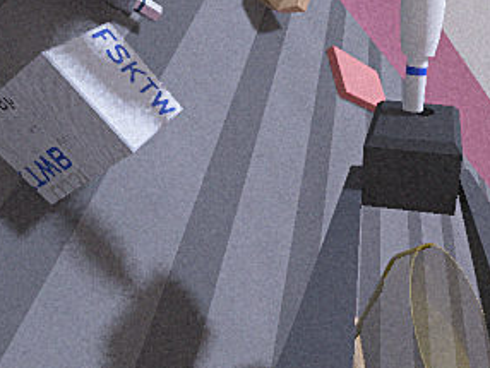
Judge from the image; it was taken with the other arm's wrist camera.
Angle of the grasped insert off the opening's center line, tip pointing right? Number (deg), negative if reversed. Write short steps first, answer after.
Tip at [412, 109]
30 mm back along its center line: [422, 4]
If it were straight, that would be at [420, 6]
The difference has a component of 1.3 px right
At about 3.71 px/mm, that's 1.3 / 3.71 = 0.4 mm
Its rear end leans asin(0.4 / 30) = 1° that way, so its tip points left
Answer: -1
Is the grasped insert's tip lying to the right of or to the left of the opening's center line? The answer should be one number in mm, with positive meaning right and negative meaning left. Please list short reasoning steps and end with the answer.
Tip at [412, 109], opening at [423, 111]
Gap along the axis ≈ 0.6 mm
Pushed straight in, it lands at [412, 111]
Its miss has a component of 11.1 px left
Scale that way ≈ 3.42 px/mm
Offset = 11.1 / 3.42 = 3.2 mm
Answer: -3.2
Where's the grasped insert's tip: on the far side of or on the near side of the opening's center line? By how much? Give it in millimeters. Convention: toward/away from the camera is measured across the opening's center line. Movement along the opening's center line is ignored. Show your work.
Tip at [412, 109], opening at [423, 111]
Gap along the axis ≈ 0.6 mm
Pushed straight in, it lands at [412, 111]
Its miss has a component of 1.5 px to the near side
Scale that way ≈ 1.34 px/mm
Offset = 1.5 / 1.34 = 1.1 mm
Answer: Near side, 1.1 mm
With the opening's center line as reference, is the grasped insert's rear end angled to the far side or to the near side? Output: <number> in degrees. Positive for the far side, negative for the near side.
11
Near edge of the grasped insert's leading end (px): [412, 112]
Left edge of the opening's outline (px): [412, 110]
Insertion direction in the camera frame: [-0.03, 0.90, 0.44]
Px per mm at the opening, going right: 3.4
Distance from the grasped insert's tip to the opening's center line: 3.4 mm
